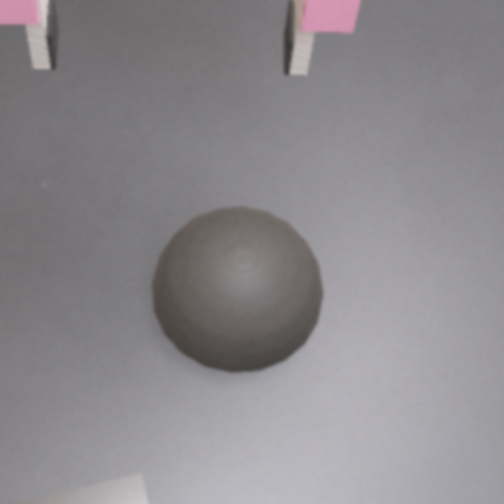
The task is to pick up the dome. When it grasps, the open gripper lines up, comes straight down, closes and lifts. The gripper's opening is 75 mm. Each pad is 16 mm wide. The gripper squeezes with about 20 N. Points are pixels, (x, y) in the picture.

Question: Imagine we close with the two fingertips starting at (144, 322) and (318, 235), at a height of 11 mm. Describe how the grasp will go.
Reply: It's held firmly, and lifts cleanly.
